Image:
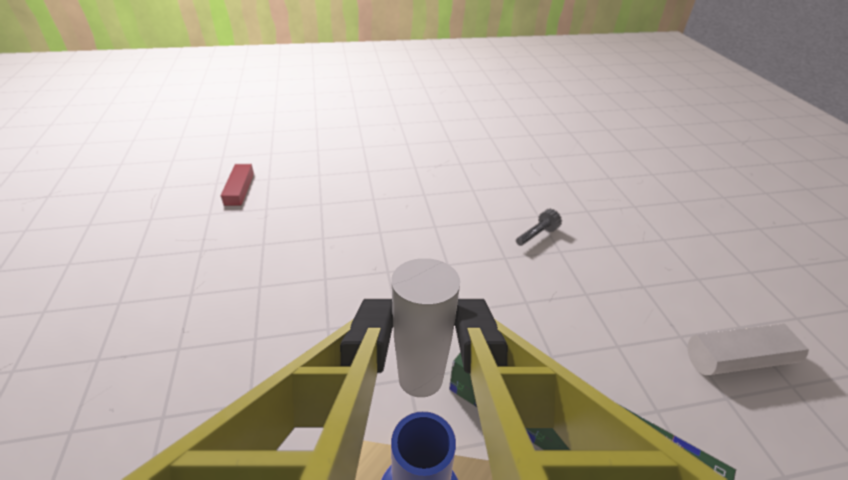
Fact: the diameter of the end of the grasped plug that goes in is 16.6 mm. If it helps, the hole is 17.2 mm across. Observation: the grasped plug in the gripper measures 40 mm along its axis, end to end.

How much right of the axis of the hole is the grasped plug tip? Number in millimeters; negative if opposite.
-2.1

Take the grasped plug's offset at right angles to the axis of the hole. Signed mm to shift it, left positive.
-2.1 mm

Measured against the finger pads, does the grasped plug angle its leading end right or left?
left

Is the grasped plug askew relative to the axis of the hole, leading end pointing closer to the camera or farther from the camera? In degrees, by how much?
closer, 5°

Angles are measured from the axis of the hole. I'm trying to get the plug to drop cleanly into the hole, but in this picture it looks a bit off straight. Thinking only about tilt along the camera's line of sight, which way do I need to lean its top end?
Toward the camera

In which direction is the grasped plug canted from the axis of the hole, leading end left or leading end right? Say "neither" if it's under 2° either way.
neither

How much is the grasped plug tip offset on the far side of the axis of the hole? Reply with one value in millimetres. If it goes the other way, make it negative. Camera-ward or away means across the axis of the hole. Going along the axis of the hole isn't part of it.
+8.3

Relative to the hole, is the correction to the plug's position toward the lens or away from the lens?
Toward the lens
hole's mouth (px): x=423, y=441
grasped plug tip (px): x=420, y=378
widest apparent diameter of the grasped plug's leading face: 44 px
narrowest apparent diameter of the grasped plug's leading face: 37 px
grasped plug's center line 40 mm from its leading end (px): x=425, y=279
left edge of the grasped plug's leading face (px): x=398, y=377
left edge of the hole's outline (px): x=397, y=440
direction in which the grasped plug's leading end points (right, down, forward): [-0.04, 0.80, 0.59]

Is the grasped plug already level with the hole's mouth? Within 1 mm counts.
no
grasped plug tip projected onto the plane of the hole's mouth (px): x=418, y=417
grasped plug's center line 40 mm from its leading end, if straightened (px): x=425, y=289
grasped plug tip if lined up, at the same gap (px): x=426, y=403
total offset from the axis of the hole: 8.6 mm
